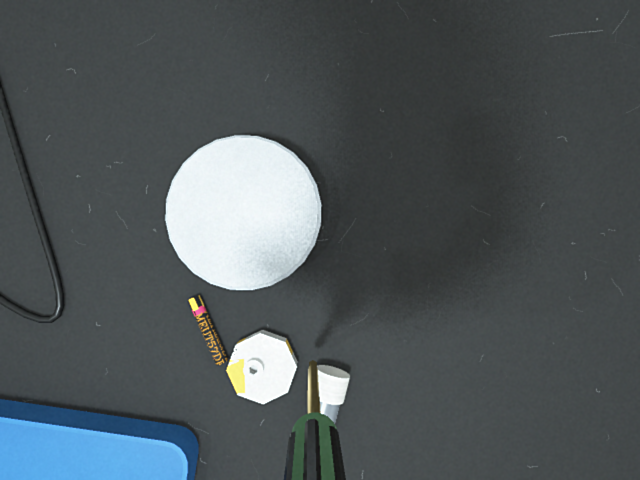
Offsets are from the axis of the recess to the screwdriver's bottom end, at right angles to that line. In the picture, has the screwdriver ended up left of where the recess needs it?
No

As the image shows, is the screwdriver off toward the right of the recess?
Yes

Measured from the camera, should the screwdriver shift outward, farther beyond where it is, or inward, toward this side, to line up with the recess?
Outward

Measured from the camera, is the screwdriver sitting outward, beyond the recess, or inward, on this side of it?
Inward
